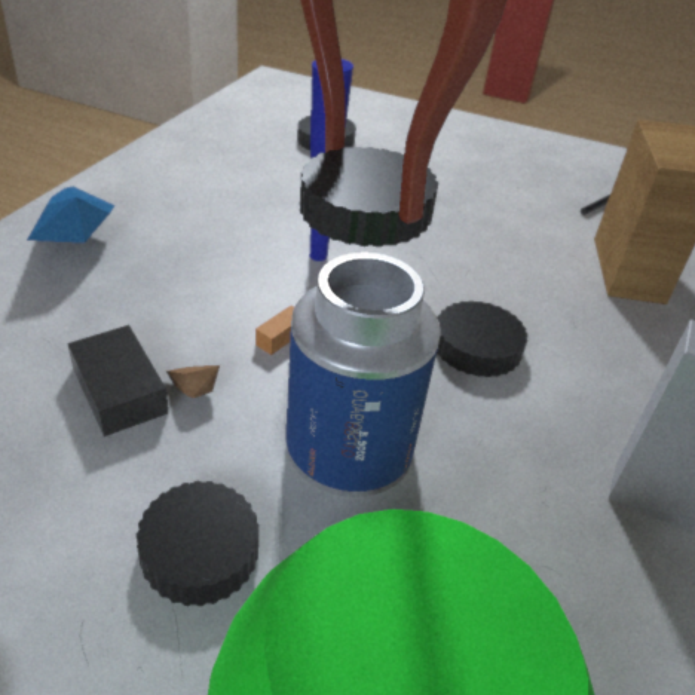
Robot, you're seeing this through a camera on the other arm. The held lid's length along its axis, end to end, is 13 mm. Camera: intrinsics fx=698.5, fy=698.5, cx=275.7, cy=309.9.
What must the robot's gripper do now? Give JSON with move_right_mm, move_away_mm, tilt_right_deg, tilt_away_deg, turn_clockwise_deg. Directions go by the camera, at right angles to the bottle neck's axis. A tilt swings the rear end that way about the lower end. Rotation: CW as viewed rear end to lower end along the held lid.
{"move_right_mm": 5.3, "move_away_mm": -3.8, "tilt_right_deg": 0, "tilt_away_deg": 0, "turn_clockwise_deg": 0}
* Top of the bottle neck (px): [370, 282]
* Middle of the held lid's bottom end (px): [365, 210]
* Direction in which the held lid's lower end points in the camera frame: [-0.02, 0.78, 0.63]
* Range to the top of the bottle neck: 26.7 cm
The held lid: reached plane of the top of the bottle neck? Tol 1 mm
No
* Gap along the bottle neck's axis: 28.5 mm
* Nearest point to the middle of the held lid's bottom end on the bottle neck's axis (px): [379, 217]
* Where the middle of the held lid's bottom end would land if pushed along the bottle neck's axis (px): [357, 275]
